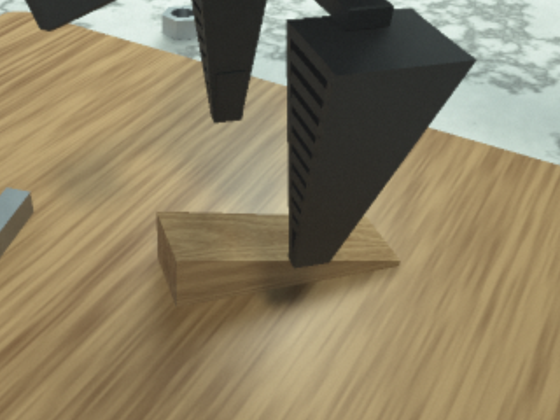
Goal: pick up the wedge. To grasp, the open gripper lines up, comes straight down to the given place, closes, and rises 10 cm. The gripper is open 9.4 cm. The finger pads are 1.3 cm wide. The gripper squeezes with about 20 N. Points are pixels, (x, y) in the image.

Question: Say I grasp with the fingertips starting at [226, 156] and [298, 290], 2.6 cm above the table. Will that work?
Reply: No.
